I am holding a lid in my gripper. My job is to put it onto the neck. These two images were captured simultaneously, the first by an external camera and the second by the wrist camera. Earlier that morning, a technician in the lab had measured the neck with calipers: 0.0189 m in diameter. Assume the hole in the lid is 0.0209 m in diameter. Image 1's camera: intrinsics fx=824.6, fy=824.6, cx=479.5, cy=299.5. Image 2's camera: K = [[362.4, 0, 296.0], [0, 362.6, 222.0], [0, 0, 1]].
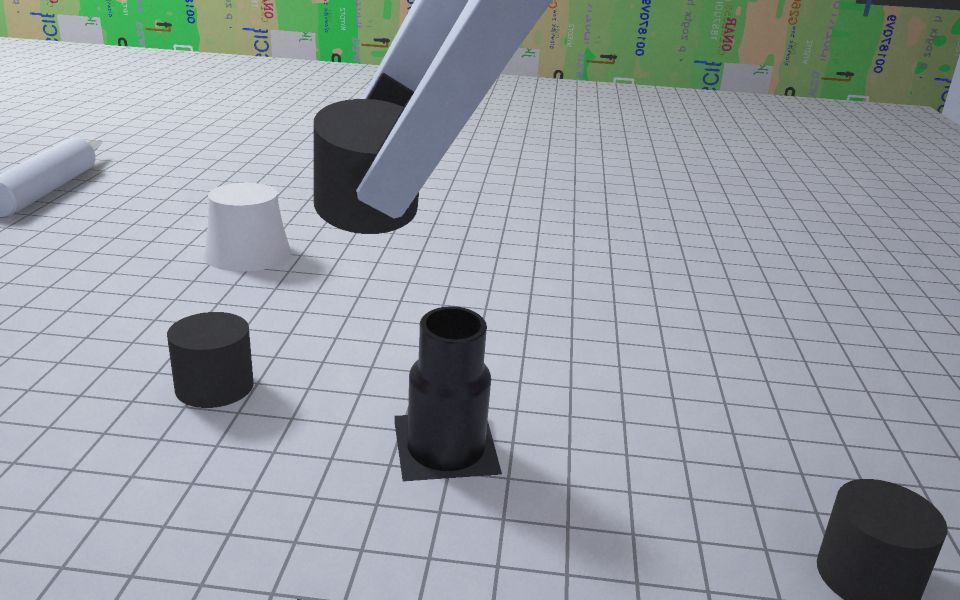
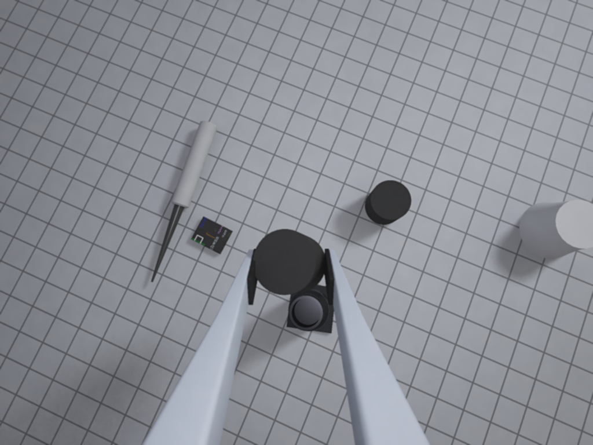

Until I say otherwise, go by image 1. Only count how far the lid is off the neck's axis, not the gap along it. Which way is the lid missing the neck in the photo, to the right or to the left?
It's missing it to the left.

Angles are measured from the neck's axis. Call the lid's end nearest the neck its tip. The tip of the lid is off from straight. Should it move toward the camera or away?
toward

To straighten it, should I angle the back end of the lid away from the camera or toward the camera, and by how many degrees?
Away from the camera, 8 degrees

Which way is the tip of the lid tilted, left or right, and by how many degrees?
Left, 3 degrees

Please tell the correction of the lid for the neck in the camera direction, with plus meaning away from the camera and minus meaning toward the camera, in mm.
+6 mm
